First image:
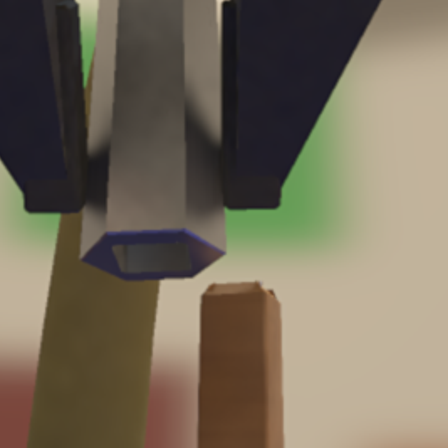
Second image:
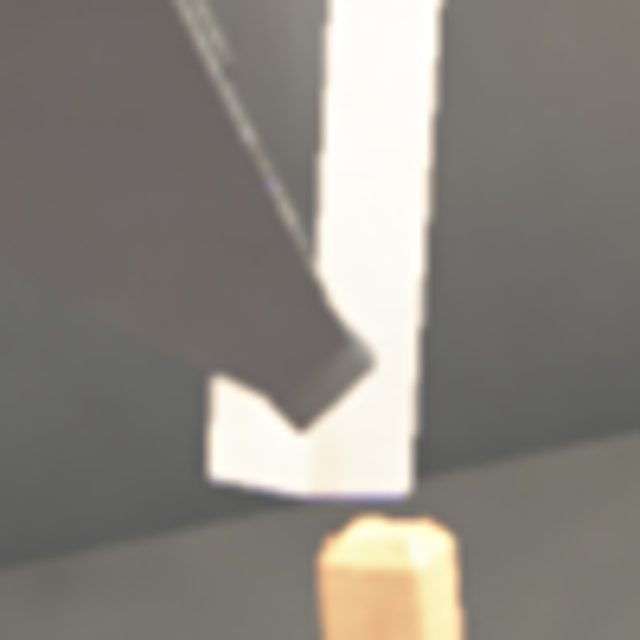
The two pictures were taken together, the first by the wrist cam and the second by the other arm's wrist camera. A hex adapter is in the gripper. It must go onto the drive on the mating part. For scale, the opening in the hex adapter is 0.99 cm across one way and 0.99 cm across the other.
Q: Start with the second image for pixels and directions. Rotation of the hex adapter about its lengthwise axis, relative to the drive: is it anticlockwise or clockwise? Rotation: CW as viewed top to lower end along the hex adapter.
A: anticlockwise
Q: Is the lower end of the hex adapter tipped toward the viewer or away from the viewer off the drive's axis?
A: toward
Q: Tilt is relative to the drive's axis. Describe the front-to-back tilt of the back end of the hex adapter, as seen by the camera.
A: Leaning away from the camera
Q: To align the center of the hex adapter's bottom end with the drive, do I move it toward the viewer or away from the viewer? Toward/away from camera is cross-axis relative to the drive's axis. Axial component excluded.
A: toward
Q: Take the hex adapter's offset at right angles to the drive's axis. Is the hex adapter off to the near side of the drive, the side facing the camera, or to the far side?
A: far
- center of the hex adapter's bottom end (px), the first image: (153, 258)
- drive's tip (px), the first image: (241, 286)
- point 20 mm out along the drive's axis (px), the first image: (241, 156)
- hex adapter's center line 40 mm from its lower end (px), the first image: (156, 29)
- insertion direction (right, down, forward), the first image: [-0.01, 0.93, -0.38]
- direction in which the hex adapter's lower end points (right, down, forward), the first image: [0.04, 0.87, -0.50]
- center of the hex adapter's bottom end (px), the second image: (311, 477)
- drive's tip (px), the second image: (383, 530)
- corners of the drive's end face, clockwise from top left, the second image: (327, 540), (354, 520), (439, 521), (413, 541)
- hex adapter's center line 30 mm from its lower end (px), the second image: (328, 136)
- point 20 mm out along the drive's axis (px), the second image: (365, 299)
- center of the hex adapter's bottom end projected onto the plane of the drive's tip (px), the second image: (313, 504)
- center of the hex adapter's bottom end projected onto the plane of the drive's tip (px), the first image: (152, 276)
